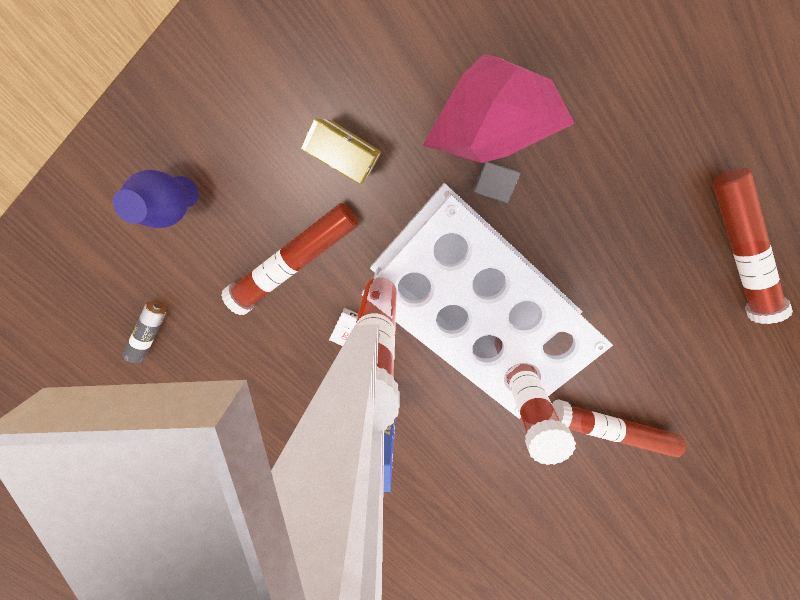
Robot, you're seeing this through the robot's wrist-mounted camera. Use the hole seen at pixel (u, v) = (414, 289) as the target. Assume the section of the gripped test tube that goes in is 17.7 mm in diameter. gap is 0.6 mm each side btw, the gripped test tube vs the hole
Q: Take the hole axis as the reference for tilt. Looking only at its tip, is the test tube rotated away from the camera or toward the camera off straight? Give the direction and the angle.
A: Away from the camera, 3°

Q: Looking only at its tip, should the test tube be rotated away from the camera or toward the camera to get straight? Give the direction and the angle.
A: Toward the camera, 3°

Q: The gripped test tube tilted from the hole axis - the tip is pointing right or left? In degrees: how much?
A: Left, 1°

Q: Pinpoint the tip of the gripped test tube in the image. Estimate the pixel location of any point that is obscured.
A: (380, 292)

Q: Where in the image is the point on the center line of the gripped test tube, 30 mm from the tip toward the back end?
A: (377, 313)

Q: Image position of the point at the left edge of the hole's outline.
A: (397, 287)

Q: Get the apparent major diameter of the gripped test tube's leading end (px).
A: 29 px

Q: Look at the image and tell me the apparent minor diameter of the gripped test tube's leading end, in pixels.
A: 27 px

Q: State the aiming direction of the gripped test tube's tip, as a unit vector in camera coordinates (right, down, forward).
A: [0.01, -0.36, 0.93]

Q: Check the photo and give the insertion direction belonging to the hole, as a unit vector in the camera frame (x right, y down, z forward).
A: [0.03, -0.40, 0.92]

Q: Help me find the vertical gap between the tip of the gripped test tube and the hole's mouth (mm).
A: 4.4 mm

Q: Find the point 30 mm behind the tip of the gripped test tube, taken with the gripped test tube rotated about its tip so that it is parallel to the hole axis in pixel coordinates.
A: (375, 315)

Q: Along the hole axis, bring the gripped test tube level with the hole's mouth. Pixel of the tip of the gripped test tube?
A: (381, 289)
